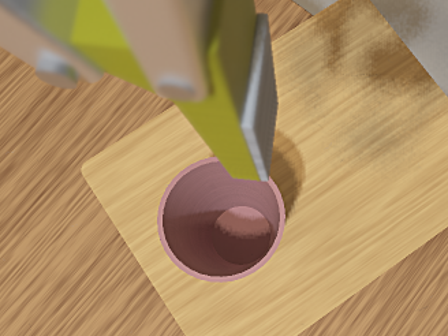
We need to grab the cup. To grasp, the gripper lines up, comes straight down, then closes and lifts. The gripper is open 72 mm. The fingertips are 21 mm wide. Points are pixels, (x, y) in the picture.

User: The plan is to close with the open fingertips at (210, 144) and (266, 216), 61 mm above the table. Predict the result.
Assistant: A finger hits the cup on the way in.
